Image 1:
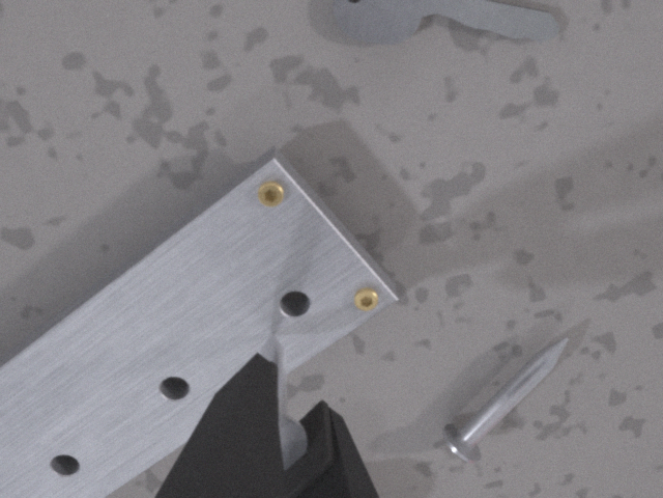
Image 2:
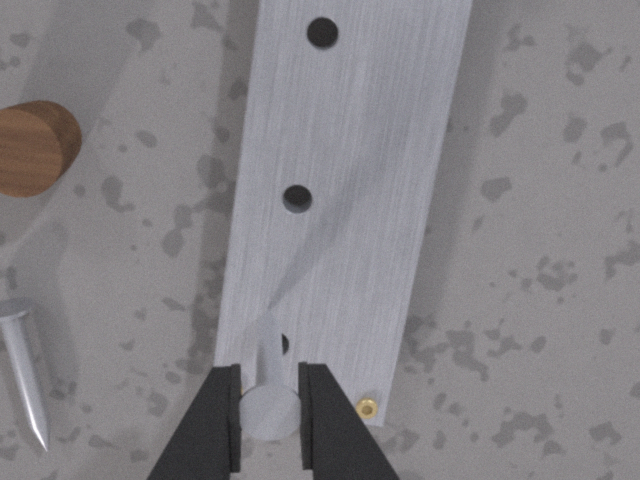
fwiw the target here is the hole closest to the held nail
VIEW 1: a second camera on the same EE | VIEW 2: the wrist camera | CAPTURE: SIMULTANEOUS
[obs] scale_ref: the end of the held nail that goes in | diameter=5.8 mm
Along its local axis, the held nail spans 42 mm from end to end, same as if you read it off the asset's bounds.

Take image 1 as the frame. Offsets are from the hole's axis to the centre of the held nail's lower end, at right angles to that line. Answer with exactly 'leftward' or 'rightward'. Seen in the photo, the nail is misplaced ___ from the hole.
leftward
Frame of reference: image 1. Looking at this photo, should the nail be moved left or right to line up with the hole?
It should be moved right.
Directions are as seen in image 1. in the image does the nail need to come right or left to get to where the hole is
right
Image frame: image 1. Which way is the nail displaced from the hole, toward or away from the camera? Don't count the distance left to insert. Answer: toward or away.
away
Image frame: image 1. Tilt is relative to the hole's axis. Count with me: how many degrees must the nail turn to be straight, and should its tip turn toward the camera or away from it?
5.2 degrees, toward the camera.
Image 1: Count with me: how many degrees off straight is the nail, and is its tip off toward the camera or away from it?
5.2 degrees, away from the camera.
